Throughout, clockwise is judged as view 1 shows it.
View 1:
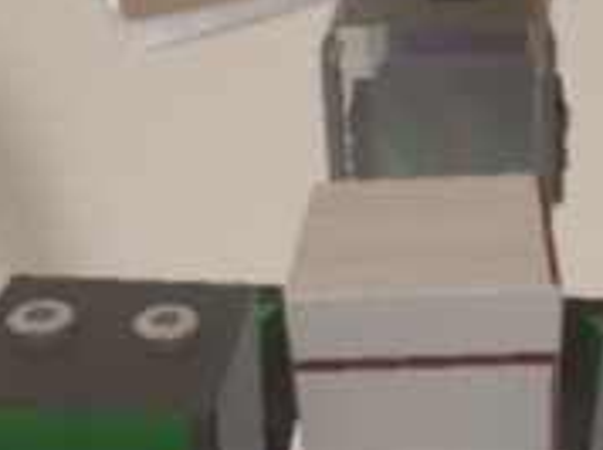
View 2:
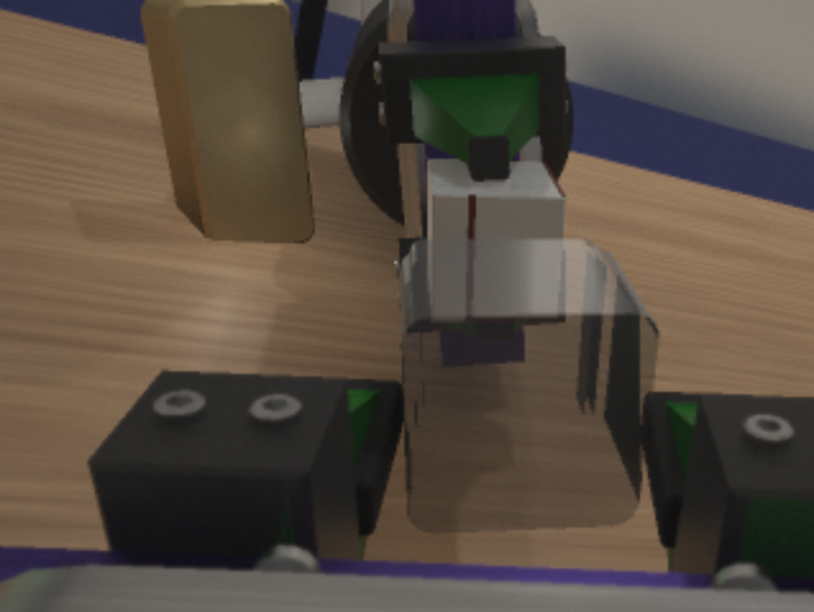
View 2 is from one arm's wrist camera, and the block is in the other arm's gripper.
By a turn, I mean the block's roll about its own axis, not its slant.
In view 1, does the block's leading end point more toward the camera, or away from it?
Away
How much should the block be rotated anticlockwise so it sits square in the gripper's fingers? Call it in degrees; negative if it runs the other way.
-5
